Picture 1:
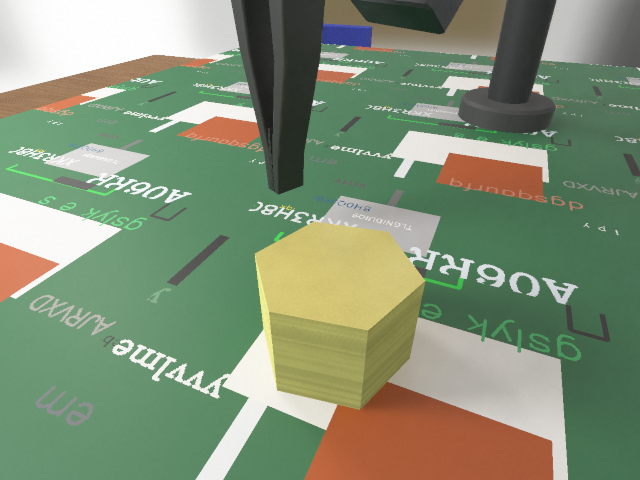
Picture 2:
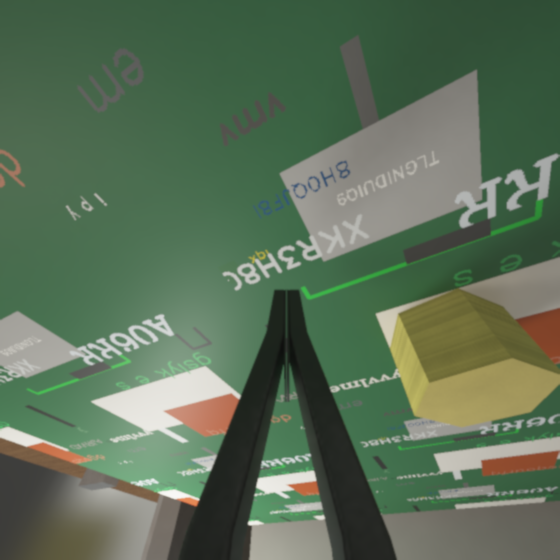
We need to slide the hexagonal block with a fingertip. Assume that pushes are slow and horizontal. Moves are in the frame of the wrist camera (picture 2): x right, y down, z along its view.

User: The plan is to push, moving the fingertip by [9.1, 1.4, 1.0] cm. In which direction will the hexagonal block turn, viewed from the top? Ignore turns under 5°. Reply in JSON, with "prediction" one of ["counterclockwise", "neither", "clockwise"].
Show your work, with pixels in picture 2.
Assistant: The push goes from [286, 305] to [479, 334].
In picture 2, it goes mostly right.
The center of mass is at [460, 359]. Projected to the push's height, it's at [462, 364].
The push's line passes above the center of mass.
Pushing right, above the center of mass, turns it clockwise.
Answer: {"prediction": "clockwise"}
